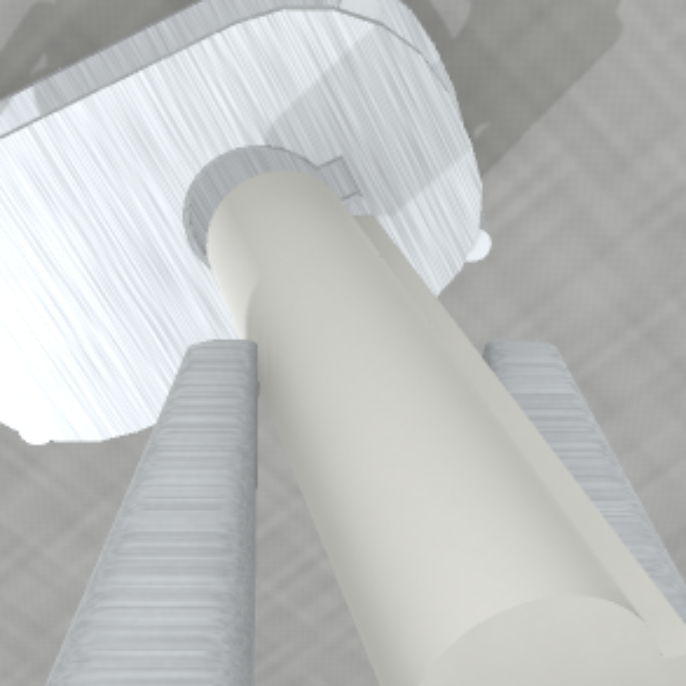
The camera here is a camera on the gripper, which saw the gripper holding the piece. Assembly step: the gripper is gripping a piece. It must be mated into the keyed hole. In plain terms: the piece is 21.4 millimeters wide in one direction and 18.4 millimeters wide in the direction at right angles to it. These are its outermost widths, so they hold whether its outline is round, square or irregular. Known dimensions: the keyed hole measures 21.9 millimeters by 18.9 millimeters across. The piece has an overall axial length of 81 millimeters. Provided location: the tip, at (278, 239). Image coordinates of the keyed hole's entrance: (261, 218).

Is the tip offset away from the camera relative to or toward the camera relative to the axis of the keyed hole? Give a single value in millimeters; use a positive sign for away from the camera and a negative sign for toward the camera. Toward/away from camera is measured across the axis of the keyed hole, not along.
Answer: +0.1
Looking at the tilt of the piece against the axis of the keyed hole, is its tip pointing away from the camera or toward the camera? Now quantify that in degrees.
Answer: away, 3 degrees
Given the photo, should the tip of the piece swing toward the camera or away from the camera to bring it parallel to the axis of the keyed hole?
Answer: toward
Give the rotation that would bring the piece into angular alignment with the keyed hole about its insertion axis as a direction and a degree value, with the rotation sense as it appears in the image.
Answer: anticlockwise 27 deg
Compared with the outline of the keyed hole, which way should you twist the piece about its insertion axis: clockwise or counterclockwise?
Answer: Twist it counterclockwise.
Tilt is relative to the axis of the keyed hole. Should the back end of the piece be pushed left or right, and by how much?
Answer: Left, 14°
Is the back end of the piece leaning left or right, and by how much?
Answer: Right, 14°
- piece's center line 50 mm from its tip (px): (398, 455)
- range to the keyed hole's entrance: 16.0 cm
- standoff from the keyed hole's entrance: 5.6 mm
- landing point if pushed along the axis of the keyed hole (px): (280, 220)
